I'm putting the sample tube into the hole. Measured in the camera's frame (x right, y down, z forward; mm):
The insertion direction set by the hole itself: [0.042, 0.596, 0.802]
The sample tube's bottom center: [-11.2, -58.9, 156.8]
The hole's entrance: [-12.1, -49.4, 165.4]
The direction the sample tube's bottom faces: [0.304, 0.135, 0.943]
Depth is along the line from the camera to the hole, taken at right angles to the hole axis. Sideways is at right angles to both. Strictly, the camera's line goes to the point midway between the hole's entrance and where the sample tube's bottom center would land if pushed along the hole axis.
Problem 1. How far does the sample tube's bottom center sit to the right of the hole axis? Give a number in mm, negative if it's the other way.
+2
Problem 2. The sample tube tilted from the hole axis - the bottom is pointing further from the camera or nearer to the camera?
Further
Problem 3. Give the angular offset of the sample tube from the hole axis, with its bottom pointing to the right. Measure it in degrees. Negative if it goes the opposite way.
+19
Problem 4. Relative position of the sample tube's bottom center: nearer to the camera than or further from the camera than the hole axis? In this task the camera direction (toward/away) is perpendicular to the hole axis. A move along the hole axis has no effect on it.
Further
